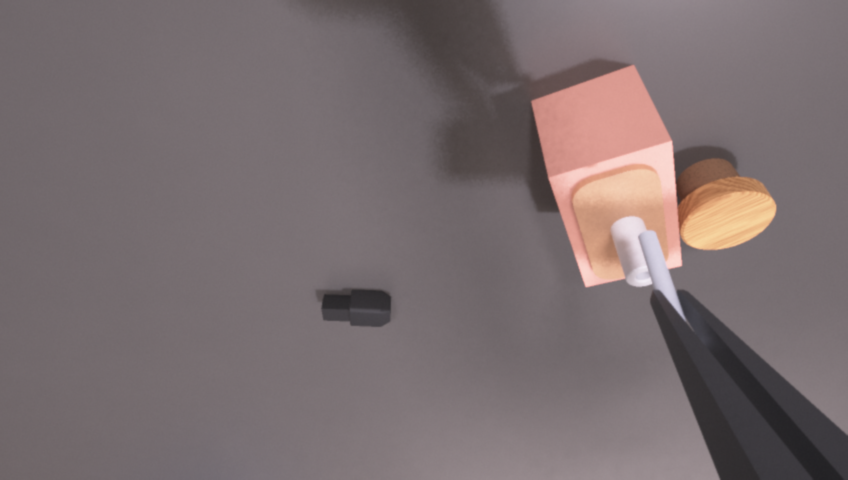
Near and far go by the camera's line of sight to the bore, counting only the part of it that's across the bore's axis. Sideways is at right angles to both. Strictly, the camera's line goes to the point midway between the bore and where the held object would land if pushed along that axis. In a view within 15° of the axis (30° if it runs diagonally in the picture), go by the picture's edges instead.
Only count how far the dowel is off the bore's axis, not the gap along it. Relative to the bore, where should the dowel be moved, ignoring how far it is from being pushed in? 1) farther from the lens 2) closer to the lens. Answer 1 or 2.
1
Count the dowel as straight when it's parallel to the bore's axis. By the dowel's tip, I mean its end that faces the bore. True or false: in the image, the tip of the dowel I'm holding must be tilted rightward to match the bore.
False
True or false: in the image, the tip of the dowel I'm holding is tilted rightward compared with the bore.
True
